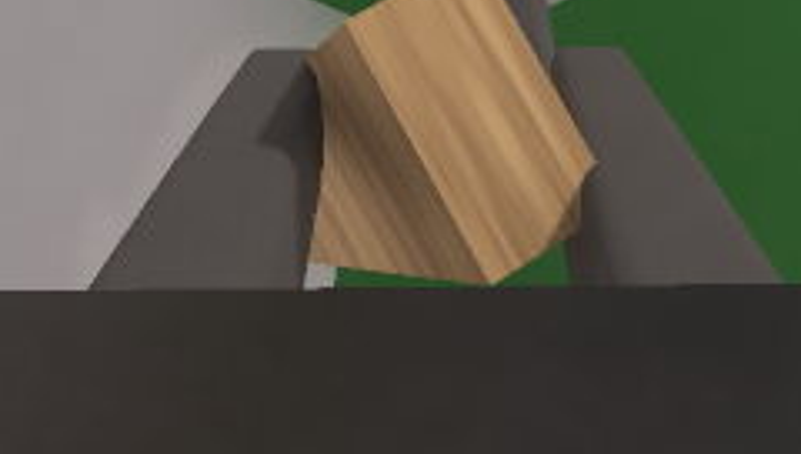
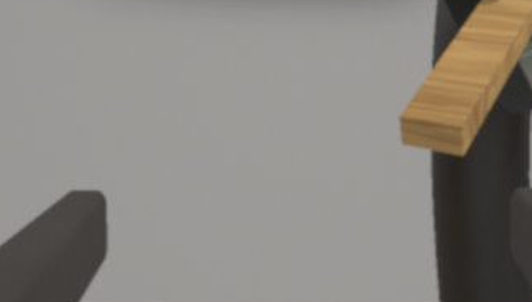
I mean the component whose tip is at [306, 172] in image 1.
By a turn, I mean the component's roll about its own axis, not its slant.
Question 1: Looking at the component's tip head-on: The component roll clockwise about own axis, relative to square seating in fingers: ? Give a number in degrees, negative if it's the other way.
30
